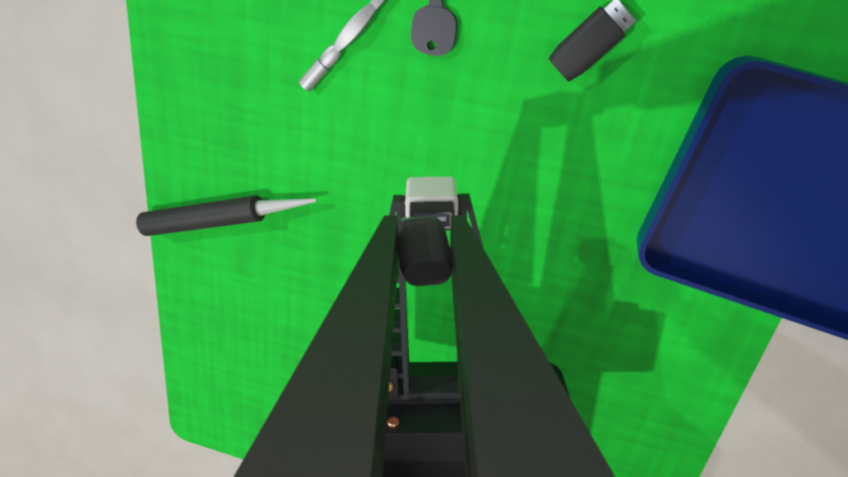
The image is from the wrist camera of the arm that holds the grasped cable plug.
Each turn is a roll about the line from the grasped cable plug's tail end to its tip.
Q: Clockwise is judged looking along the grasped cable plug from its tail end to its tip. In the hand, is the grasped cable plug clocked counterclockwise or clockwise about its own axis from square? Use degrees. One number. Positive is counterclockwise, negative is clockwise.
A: 2.5
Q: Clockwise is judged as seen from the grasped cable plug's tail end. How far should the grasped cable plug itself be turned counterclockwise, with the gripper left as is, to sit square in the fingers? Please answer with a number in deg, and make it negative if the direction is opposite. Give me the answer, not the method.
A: -2.5
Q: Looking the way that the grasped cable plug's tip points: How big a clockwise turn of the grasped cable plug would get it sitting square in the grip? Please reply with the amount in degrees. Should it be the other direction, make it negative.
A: 2.5
